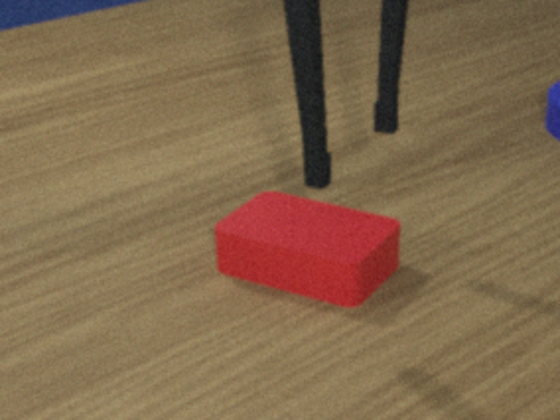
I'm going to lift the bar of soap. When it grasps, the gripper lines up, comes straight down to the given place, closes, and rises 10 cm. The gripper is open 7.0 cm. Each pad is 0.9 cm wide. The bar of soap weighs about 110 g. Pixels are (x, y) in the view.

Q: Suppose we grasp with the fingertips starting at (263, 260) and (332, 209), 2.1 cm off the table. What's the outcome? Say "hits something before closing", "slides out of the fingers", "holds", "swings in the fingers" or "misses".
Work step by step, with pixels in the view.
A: Way in: clear.
The fingers overlap it by 0.5 cm from their tips.
Width at the pads: 5.7 cm
Once gripped, the pads press on it head-on.
Weight: about 110 g
Center of mass: (308, 245), 0.3 cm horizontally from the middle of where it's gripped
The pads can hold that.
Answer: holds
